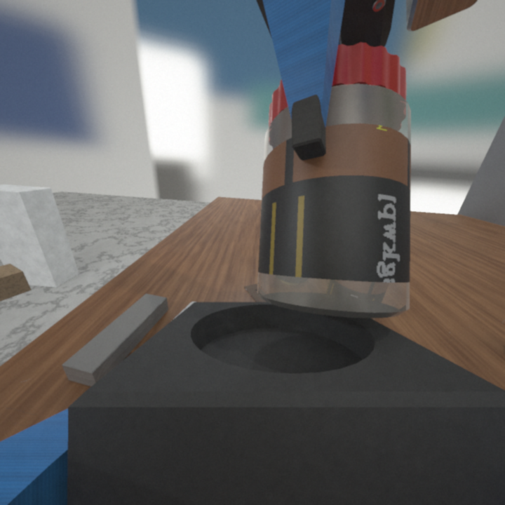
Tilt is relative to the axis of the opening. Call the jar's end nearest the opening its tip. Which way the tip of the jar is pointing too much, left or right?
It points too much to the left.
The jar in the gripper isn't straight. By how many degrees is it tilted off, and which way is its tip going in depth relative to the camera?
3°, tip toward the camera
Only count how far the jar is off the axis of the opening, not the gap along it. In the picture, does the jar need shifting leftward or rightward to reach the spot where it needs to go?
It needs shifting leftward.
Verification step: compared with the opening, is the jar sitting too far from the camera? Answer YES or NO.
YES
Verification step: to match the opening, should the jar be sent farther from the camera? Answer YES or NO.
NO
